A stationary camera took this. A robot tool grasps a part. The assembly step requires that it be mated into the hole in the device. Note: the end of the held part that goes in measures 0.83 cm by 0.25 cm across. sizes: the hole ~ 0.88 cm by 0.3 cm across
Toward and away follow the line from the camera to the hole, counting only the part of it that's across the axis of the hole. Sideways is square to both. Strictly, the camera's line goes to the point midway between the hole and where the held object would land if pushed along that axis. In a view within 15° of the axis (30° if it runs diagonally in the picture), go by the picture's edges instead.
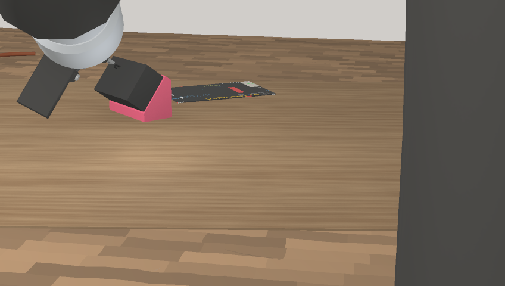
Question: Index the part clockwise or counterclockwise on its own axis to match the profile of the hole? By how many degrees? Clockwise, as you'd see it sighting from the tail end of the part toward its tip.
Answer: Hard to tell from this view: probably between 21° clockwise and 19° counterclockwise. I'd look again from closer, or from another side.
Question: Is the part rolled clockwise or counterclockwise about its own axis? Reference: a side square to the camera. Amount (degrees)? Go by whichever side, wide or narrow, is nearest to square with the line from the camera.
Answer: Can't tell exactly from this view: probably between 14° clockwise and 26° counterclockwise. A closer look or another angle would help.
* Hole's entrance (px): [117, 66]
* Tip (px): [111, 62]
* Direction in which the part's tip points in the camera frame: [0.60, 0.44, 0.67]
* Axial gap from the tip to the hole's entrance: 6 mm
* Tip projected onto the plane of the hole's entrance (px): [117, 66]
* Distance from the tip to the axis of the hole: 0 mm
